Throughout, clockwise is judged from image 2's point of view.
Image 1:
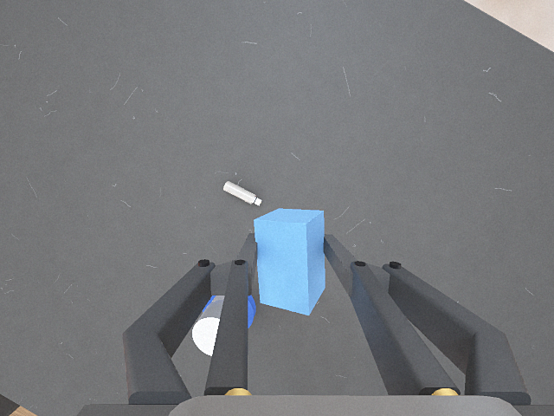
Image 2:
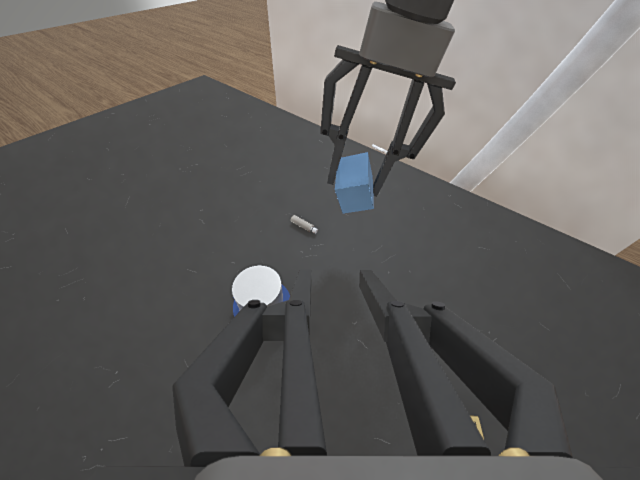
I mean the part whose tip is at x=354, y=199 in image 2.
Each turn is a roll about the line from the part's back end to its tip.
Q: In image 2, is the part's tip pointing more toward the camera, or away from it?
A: toward
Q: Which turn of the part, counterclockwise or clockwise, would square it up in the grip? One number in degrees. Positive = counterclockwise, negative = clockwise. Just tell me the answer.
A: -28
